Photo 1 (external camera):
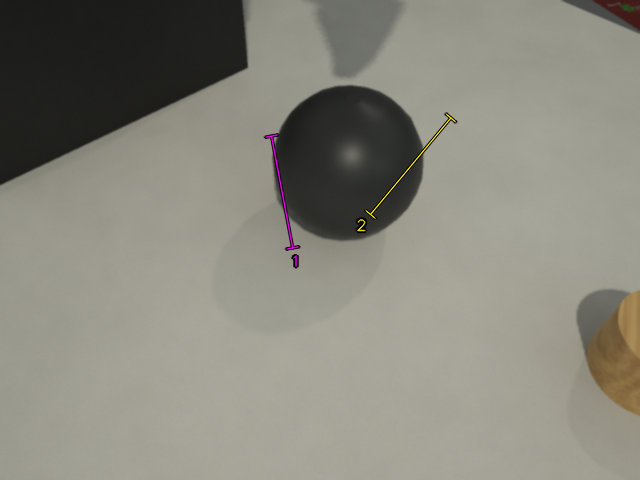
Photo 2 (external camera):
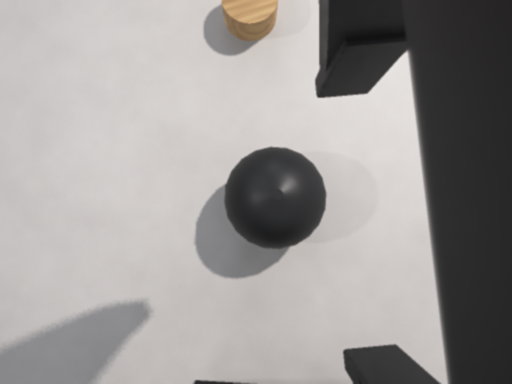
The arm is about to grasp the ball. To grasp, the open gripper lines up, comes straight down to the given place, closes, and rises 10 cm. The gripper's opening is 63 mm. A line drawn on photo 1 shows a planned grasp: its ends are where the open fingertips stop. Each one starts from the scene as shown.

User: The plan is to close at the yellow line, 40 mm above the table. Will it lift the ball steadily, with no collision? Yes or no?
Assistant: No

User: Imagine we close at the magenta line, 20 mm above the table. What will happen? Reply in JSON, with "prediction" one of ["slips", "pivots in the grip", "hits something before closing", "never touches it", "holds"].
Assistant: {"prediction": "slips"}
